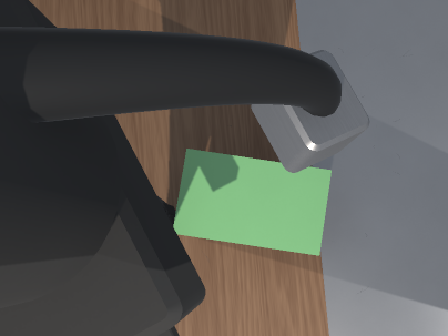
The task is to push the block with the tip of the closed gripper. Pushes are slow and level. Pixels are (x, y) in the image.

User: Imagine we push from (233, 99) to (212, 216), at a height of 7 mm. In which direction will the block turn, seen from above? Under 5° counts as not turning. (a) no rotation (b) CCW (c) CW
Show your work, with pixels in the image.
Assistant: In the image, it goes mostly down.
The center of mass is at (255, 206).
The push's line passes left of the center of mass.
Pushing down, left of the center of mass, turns it counterclockwise.
Answer: b
